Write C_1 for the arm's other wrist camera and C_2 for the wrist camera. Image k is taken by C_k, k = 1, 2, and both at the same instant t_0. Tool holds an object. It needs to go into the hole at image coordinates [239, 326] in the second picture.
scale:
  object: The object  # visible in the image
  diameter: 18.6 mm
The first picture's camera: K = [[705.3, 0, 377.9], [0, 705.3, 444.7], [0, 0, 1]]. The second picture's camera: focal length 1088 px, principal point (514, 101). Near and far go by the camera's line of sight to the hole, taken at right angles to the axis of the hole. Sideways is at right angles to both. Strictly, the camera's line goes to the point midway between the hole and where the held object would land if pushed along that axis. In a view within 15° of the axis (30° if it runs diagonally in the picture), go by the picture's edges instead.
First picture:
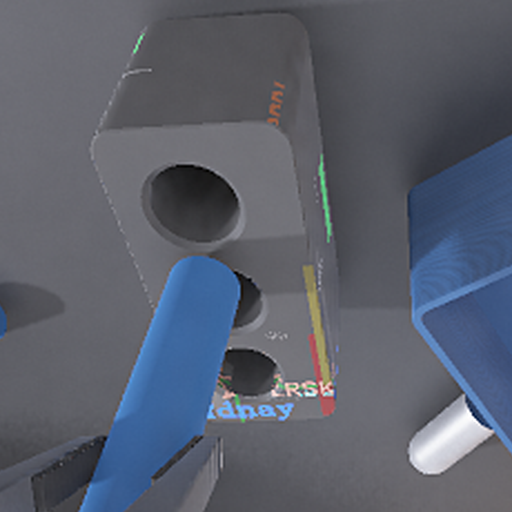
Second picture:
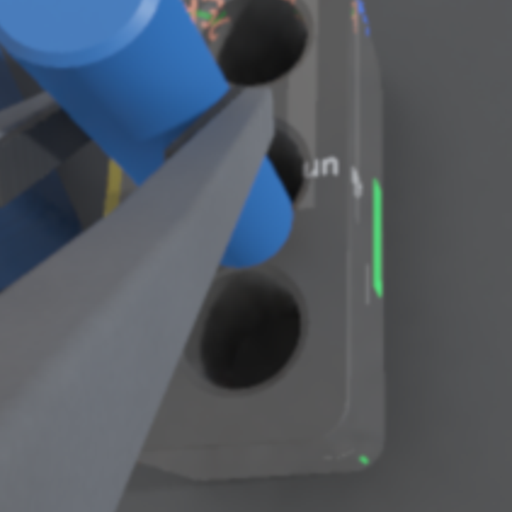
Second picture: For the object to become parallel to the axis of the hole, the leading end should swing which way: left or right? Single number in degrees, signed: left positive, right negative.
-2
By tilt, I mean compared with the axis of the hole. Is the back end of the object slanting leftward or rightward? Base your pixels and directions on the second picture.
It slants rightward.
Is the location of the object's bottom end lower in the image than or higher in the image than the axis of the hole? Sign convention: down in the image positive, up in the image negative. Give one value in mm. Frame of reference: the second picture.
-19.1
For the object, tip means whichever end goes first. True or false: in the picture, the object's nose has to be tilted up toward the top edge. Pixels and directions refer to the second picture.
False
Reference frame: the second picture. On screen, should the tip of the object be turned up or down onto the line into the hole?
down
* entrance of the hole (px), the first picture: (194, 209)
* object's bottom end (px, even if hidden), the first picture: (206, 283)
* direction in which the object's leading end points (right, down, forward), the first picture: [0.04, -0.77, 0.64]
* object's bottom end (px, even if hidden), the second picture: (243, 220)
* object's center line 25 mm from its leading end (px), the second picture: (214, 181)
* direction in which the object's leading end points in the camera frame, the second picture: [-0.04, 0.36, 0.93]
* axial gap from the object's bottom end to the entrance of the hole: 5.0 mm
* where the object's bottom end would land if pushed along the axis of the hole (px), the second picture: (249, 228)
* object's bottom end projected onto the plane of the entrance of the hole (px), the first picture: (209, 270)
